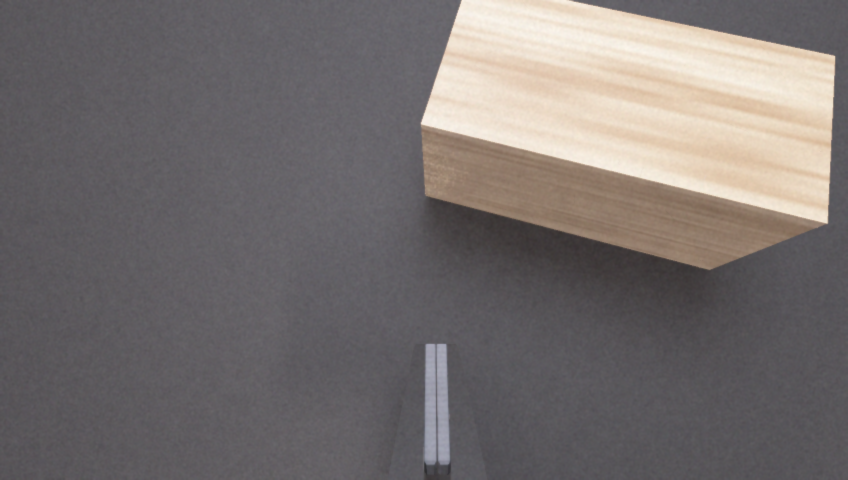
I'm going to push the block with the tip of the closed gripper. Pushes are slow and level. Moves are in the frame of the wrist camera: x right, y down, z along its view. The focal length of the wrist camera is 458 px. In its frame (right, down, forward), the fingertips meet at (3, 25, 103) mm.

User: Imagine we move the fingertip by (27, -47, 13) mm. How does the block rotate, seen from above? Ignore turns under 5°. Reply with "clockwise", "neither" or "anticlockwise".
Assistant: clockwise
